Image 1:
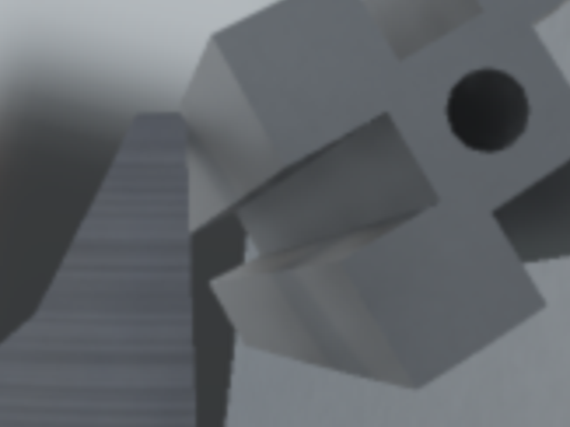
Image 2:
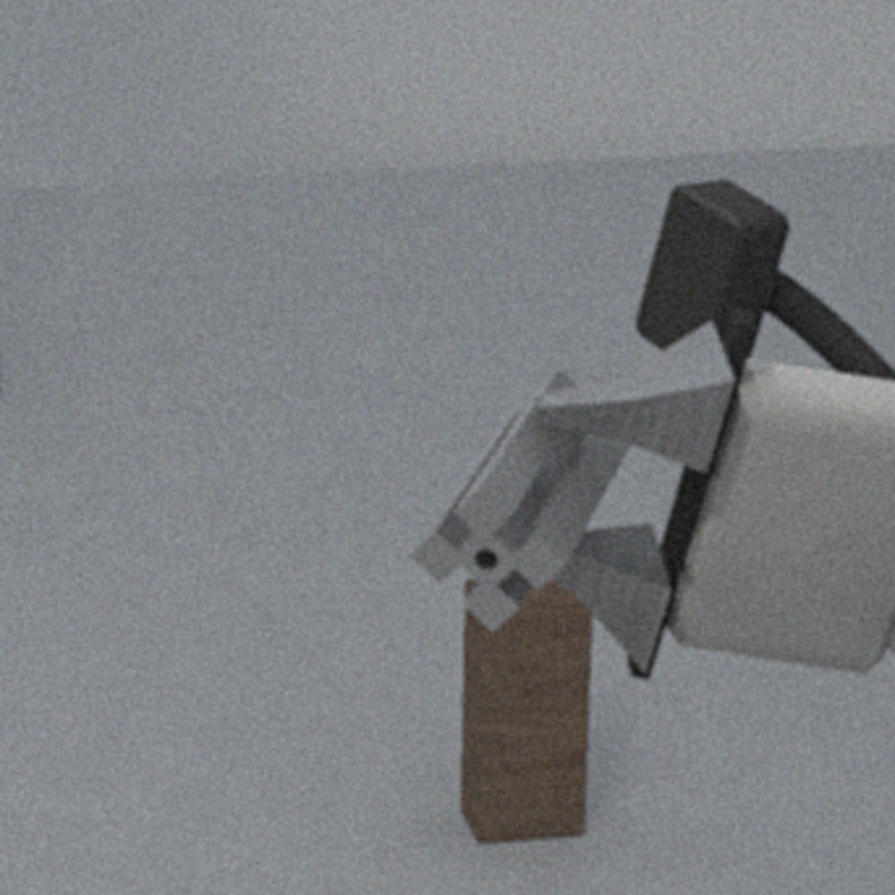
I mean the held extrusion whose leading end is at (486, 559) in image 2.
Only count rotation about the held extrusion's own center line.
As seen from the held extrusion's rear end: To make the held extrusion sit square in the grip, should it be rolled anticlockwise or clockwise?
Clockwise
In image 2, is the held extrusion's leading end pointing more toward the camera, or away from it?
Toward
